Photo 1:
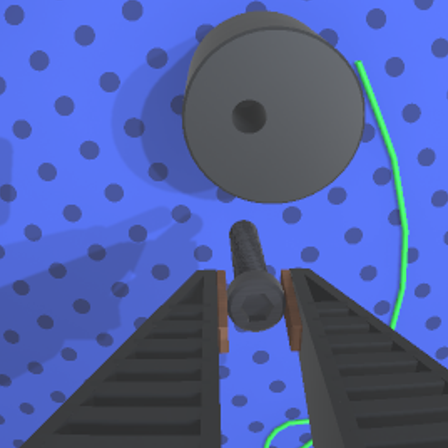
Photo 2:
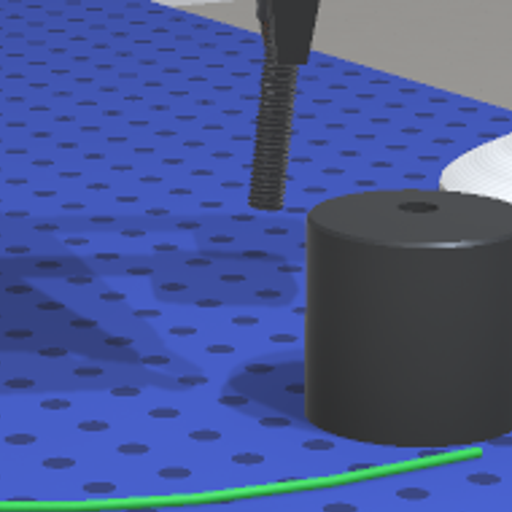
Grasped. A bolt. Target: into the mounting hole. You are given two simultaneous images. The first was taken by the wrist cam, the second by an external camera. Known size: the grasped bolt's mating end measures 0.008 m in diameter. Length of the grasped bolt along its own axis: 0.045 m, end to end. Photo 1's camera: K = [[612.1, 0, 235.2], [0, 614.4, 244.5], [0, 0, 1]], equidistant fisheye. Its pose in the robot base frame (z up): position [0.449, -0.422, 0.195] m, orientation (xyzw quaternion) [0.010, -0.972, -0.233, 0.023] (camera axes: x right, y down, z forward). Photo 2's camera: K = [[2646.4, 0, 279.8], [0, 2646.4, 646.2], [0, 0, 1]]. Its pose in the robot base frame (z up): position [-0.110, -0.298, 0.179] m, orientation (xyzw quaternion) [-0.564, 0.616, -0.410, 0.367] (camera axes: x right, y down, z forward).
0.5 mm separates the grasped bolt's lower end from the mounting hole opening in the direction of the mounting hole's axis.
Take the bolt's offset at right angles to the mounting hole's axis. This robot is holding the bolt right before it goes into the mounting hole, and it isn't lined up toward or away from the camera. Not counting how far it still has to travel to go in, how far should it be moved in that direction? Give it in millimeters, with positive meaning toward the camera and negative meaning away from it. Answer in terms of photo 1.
+31.9 mm
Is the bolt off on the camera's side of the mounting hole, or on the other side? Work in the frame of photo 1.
the other side
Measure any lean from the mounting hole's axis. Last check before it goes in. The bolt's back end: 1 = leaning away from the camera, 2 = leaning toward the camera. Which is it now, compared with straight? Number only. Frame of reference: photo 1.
2
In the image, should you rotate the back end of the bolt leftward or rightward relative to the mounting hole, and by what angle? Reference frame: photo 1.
Leftward, 2°
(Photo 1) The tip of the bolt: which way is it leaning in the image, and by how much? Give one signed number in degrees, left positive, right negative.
2°
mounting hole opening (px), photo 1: (249, 116)
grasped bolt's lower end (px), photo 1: (243, 233)
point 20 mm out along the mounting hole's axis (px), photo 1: (254, 140)
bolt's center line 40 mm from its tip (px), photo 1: (255, 298)
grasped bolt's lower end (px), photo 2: (265, 206)
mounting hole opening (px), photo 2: (418, 207)
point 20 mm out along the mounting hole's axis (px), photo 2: (420, 113)
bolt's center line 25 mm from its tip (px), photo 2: (278, 88)
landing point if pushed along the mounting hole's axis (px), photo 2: (265, 208)
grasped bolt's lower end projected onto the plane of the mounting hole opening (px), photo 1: (243, 232)
